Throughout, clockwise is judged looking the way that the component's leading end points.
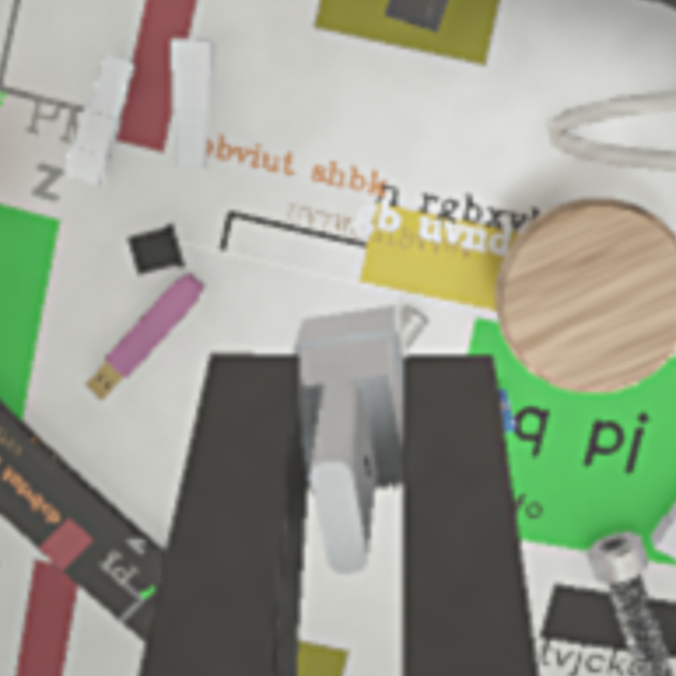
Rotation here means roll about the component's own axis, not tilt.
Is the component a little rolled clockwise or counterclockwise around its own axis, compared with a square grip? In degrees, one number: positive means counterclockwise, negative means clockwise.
+9

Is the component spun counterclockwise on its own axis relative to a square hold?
yes

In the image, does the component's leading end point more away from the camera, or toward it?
away
